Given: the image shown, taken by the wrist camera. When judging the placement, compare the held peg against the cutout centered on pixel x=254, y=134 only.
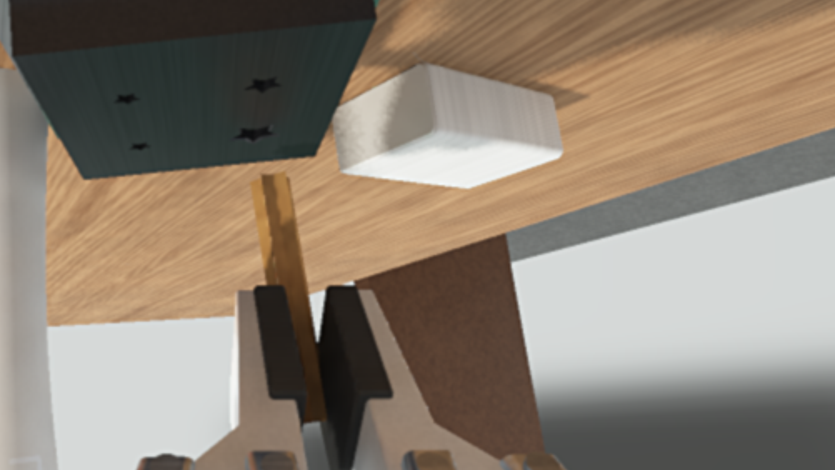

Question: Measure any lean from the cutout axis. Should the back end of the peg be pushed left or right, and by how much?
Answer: Left, 2°
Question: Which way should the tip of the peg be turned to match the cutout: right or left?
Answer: Right
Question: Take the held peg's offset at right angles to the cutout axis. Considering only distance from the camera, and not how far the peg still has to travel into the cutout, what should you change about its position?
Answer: Move it closer to the camera
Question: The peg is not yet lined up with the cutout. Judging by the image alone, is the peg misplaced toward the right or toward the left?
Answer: Toward the right
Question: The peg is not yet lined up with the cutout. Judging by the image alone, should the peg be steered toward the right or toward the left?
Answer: Toward the left
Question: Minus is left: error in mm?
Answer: 2.1 mm
